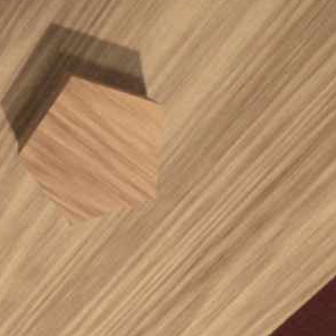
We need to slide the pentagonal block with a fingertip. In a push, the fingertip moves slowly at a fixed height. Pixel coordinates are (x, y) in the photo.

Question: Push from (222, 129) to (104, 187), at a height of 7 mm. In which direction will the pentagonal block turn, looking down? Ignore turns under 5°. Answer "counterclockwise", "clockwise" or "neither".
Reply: clockwise

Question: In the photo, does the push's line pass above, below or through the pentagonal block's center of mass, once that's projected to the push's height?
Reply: Below it
